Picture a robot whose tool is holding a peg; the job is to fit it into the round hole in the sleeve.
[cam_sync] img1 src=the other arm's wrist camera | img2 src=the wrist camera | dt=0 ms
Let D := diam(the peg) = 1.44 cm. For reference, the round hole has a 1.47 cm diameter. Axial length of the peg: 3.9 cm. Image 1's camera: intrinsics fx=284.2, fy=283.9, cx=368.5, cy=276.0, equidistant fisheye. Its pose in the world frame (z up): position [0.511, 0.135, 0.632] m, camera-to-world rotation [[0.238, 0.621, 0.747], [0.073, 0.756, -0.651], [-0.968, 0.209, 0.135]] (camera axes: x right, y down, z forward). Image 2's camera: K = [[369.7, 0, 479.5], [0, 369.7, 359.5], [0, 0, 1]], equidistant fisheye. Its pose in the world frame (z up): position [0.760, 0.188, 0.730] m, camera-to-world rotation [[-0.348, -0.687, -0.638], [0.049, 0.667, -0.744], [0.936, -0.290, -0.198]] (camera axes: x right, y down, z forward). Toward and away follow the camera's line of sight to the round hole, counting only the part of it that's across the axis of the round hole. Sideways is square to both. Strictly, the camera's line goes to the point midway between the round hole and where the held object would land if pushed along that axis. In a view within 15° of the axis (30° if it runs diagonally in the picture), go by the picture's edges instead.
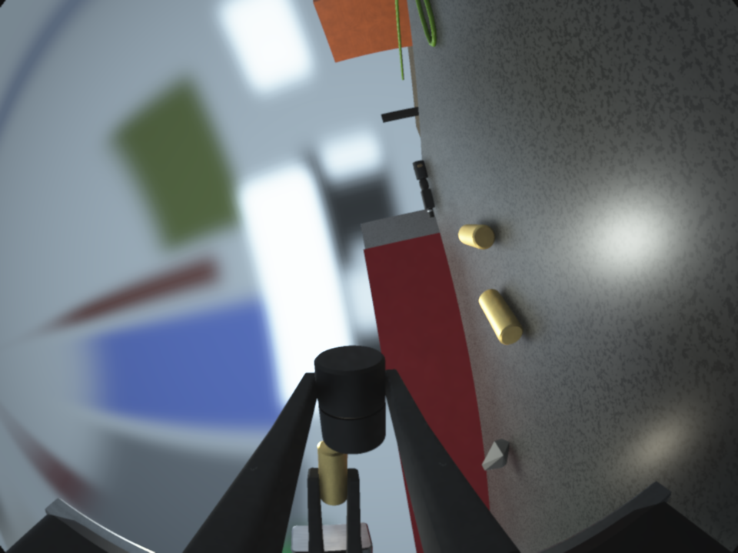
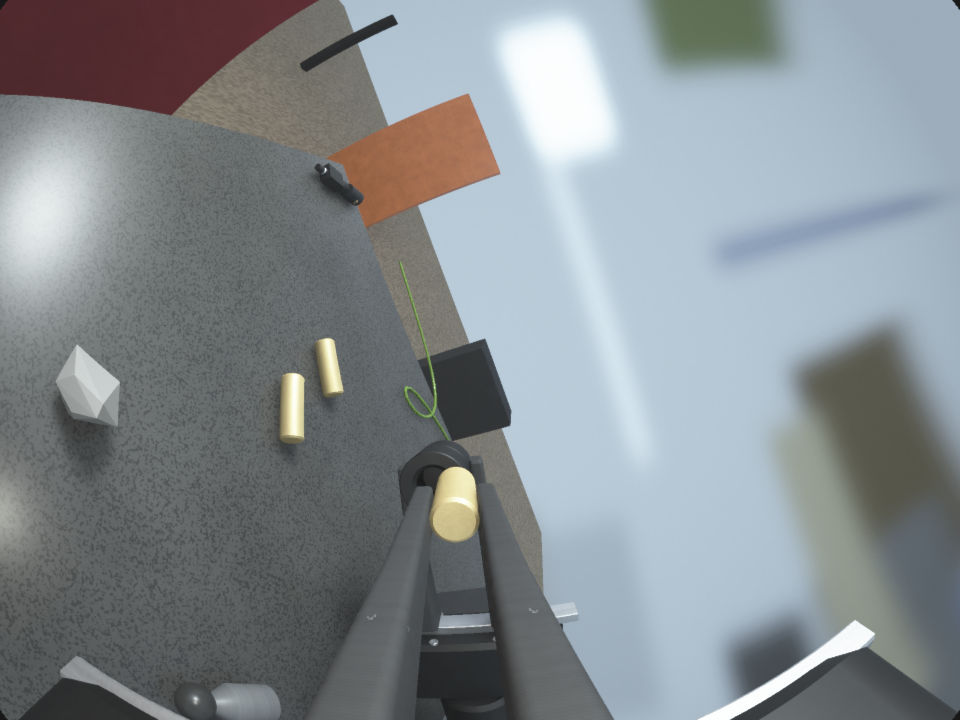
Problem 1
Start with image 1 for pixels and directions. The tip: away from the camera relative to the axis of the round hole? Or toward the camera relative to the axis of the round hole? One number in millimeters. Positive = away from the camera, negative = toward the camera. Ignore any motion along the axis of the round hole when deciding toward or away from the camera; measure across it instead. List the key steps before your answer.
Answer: Image 1: tip at (332, 445), round hole at (354, 434)
Image 2: tip at (456, 484), round hole at (433, 485)
Let g be the gap along the axis, d the offset away from image 1's camera, and s the offset to the right in image 1
s ≈ -10.4 mm
In image 1 it looks 5.0 mm out along the axis: 0.78 g - 0.62 d - 0.03 s = 5.0
In image 2 it looks -5.3 mm out along the axis: 0.29 g - 0.8 d + 0.53 s = -5.3
Solving: g = 8.1 mm, d = 2.7 mm
Answer: 2.7
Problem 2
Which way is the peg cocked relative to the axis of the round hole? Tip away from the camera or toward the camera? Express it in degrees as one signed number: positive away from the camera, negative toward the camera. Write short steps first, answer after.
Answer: Tip at (332, 445)
30 mm back along its center line: (333, 487)
If it were straight, that would be at (337, 485)
The difference has a component of 1.8 px toward the camera
At about 1.31 px/mm, that's 1.8 / 1.31 = 1.4 mm
Its tail end leans asin(1.4 / 30) = 3° that way, so its tip points away from the camera
Answer: 3
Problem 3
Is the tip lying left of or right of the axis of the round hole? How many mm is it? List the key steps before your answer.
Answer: Tip at (332, 445), round hole at (354, 434)
Gap along the axis ≈ 8.1 mm
Pushed straight in, it lands at (330, 432)
Its miss has a component of 22.8 px left
Scale that way ≈ 2.19 px/mm
Offset = 22.8 / 2.19 = 10.4 mm
Answer: 10.4 mm left
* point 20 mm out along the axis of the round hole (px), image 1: (356, 464)
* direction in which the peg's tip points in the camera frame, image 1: [0.04, -1.00, -0.06]
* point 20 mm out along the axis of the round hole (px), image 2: (424, 498)
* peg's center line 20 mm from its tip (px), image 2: (455, 500)
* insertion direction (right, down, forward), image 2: [0.03, 0.09, 1.00]
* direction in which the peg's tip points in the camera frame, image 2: [-0.05, 0.05, 1.00]
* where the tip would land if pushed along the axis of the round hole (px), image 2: (458, 479)
